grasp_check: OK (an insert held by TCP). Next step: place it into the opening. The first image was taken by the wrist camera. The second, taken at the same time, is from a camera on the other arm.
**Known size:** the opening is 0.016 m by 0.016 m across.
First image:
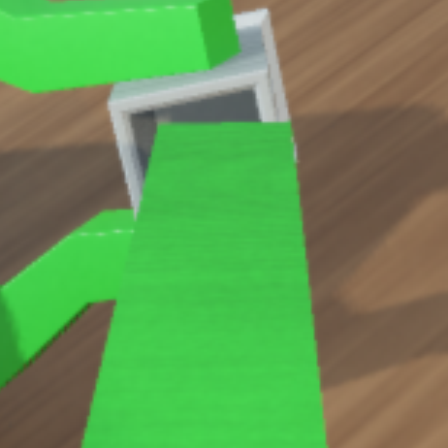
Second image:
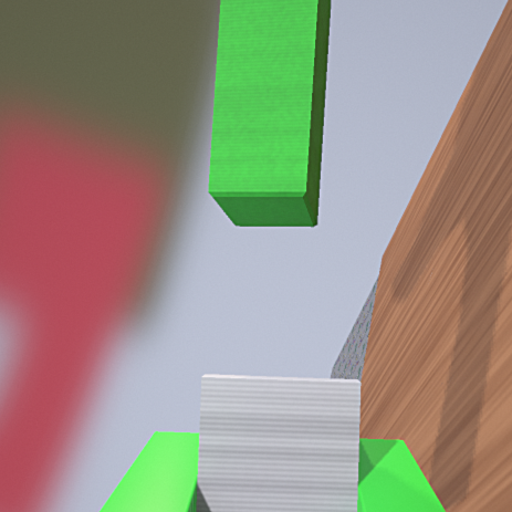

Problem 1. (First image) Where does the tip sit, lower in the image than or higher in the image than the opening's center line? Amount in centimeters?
0.4 cm higher

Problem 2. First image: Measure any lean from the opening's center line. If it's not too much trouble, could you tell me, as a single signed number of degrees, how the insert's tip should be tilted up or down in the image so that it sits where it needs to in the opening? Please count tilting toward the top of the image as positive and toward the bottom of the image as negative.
-2°

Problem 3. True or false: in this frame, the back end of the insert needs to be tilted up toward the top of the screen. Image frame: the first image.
True

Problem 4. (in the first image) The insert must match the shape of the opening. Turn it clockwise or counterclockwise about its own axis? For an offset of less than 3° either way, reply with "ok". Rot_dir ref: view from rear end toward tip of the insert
counterclockwise

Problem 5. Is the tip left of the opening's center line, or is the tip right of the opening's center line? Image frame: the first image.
right

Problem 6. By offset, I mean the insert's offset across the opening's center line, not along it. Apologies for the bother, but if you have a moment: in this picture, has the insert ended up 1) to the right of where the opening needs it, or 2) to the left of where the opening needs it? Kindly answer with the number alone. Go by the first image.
1
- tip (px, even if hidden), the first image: (226,185)
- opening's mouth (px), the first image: (204,164)
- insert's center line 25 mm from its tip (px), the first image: (222,259)
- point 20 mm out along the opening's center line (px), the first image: (203,205)
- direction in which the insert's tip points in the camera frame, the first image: [0.00, -0.38, 0.93]
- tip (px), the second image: (266,212)
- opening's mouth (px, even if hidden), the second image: (281,381)
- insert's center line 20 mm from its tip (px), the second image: (274,82)
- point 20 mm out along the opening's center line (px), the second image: (286,244)
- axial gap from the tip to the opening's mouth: 2.6 cm
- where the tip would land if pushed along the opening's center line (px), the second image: (260,382)
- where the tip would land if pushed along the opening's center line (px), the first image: (225,134)

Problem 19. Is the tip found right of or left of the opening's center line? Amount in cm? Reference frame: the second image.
0.3 cm left

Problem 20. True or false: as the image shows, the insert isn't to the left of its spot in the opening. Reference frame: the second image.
False
